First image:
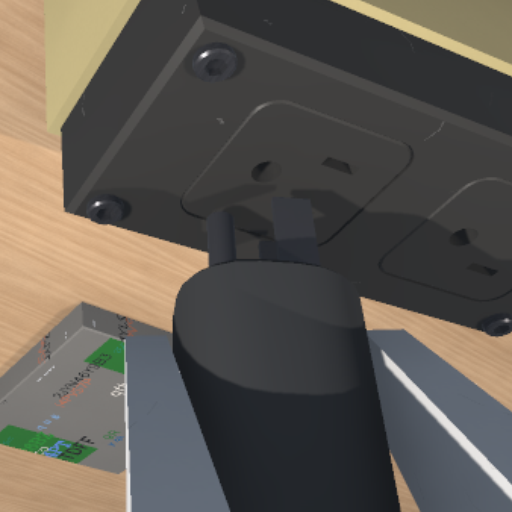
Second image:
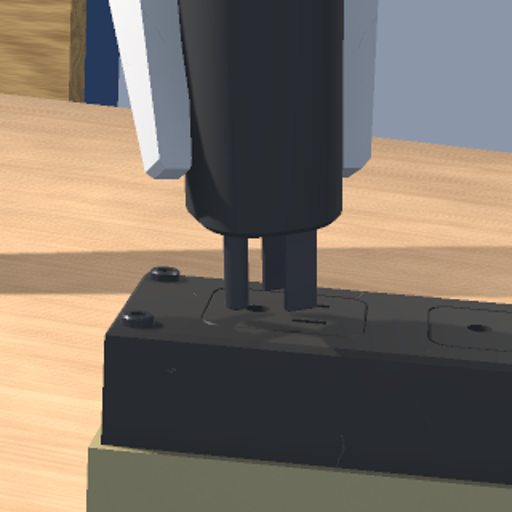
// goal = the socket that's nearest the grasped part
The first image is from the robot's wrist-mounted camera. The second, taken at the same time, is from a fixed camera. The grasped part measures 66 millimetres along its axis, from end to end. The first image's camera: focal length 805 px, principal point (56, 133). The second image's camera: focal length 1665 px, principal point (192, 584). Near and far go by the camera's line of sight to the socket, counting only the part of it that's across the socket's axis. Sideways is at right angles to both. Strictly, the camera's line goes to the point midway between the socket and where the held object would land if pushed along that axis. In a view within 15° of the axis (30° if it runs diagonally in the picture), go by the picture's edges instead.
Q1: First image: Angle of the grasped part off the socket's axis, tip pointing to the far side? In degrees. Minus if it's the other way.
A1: -1
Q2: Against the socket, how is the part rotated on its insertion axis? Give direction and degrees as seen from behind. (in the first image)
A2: Anticlockwise 25°
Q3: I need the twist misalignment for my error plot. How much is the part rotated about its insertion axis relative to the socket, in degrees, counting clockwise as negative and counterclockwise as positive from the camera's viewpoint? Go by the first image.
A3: 25°
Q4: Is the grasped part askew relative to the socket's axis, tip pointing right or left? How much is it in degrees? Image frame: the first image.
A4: right, 7°
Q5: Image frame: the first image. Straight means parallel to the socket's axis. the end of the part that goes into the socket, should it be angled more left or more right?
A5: left
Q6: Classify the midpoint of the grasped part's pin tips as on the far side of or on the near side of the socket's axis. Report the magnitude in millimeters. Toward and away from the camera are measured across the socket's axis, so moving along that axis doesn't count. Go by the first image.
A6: far side, 3 mm
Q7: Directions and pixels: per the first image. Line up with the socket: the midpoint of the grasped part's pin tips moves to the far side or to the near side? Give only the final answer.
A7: near side
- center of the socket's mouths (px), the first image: (294, 181)
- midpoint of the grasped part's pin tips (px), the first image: (253, 219)
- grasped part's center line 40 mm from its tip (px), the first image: (274, 442)
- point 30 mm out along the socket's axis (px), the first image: (342, 328)
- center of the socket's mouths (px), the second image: (286, 311)
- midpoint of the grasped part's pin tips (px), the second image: (265, 302)
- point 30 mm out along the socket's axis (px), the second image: (298, 162)
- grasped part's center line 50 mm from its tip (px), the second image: (260, 44)
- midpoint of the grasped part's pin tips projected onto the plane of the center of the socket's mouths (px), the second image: (263, 320)
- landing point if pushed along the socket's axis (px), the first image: (249, 204)
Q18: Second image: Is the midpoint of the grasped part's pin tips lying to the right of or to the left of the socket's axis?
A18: left
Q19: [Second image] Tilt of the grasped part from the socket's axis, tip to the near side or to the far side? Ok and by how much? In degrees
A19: far side, 6°
